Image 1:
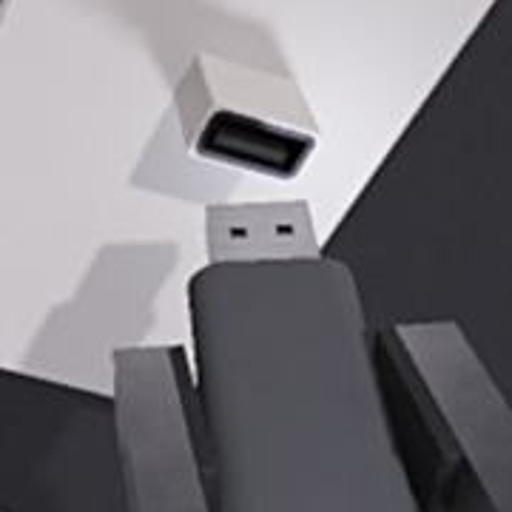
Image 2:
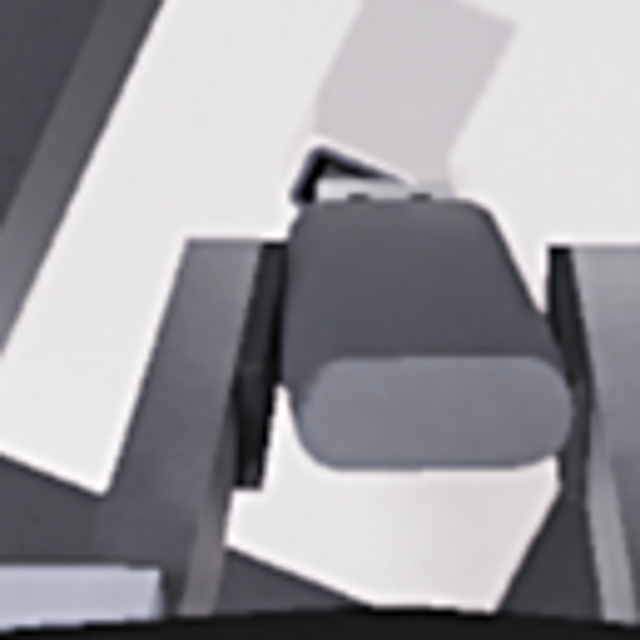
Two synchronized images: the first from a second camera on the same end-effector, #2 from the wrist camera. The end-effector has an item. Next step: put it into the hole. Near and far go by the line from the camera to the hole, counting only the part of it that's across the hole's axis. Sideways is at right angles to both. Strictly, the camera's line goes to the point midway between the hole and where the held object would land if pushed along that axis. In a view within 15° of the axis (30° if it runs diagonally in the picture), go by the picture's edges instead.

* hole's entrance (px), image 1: (254, 145)
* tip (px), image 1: (254, 214)
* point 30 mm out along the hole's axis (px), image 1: (305, 287)
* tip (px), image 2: (385, 205)
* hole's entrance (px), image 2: (367, 201)
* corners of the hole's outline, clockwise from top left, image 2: (318, 151), (438, 204), (415, 250), (295, 198)
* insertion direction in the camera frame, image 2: [-0.04, -0.21, 0.98]
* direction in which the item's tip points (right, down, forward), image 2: [-0.09, -0.11, 0.99]
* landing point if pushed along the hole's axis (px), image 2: (384, 166)
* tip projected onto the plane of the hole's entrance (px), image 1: (240, 170)

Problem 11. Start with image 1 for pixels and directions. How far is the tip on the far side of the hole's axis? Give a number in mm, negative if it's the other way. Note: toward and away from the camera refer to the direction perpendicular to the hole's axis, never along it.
+2.9

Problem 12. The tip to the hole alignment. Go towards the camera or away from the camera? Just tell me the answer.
towards

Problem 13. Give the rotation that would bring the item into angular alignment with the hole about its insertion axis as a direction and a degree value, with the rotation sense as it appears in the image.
clockwise 24.5 deg

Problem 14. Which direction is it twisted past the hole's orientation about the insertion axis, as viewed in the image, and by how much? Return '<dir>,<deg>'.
counterclockwise,24.5

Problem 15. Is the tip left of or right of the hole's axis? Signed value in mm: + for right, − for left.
-2.7

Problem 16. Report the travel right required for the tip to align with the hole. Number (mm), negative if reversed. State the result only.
+2.7

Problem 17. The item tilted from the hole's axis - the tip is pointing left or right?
right

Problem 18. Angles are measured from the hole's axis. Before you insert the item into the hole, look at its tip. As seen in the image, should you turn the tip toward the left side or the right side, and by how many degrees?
The left side, 4.7 degrees

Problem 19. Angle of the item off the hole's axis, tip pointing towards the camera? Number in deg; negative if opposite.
+4.9

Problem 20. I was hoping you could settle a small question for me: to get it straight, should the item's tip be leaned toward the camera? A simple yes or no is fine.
No

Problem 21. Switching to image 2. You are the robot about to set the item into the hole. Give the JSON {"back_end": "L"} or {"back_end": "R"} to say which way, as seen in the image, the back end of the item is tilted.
{"back_end": "R"}

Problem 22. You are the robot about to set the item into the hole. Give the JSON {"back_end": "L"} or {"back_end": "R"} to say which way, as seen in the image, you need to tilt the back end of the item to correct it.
{"back_end": "L"}
